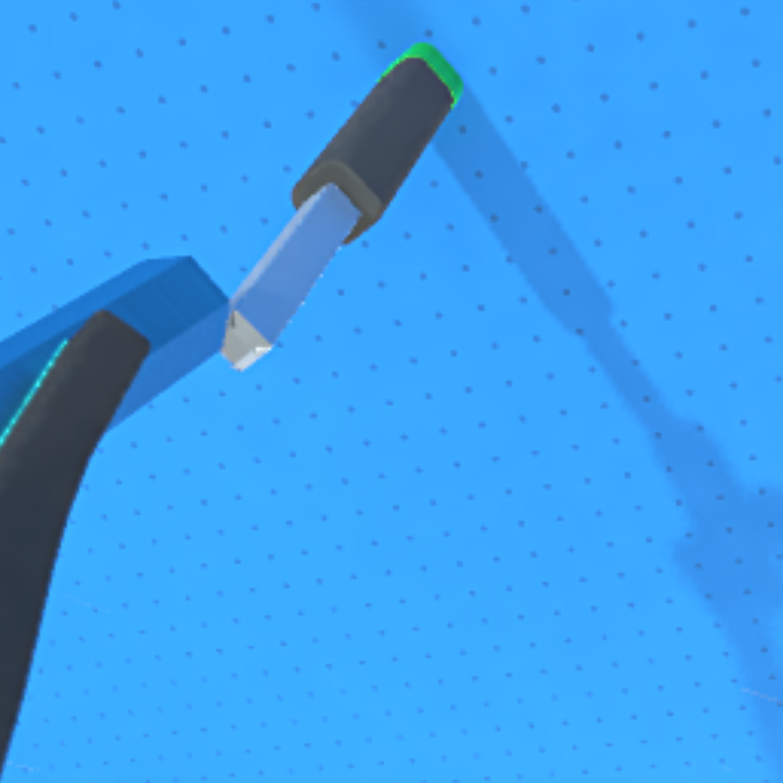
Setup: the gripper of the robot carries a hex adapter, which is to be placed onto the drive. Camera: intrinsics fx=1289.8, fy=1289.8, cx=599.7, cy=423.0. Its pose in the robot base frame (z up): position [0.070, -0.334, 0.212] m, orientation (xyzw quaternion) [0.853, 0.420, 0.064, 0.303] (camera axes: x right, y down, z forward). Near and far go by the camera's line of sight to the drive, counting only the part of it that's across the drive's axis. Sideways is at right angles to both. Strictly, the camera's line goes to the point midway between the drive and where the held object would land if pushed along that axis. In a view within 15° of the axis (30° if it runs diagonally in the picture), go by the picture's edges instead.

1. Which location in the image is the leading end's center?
(184, 303)

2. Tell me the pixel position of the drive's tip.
(232, 347)

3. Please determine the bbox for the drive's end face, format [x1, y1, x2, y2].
[203, 321, 262, 373]

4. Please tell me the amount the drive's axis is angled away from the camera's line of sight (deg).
40 degrees

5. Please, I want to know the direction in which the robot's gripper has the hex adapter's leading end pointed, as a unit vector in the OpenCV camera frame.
[0.31, -0.45, 0.83]

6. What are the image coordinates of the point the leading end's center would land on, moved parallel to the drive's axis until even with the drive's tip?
(197, 287)

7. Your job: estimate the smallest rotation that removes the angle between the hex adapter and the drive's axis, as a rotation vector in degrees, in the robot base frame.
[-4, 11, 0]

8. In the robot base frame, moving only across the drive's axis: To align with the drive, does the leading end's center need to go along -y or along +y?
-y

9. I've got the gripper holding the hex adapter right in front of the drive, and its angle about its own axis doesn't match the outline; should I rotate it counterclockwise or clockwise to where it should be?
Rotate it 3° clockwise.

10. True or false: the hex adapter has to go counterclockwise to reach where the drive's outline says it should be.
False.

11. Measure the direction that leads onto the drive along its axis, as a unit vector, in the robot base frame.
[0.00, 0.00, -1.00]

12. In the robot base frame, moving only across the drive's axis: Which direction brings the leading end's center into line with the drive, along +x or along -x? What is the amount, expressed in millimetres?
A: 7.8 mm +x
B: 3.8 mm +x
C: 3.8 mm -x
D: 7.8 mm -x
A

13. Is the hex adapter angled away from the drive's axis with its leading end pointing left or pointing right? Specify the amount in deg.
Right, 12 degrees

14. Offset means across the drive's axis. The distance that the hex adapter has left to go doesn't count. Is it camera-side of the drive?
Yes.

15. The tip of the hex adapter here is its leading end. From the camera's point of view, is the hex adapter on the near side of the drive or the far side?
The near side.
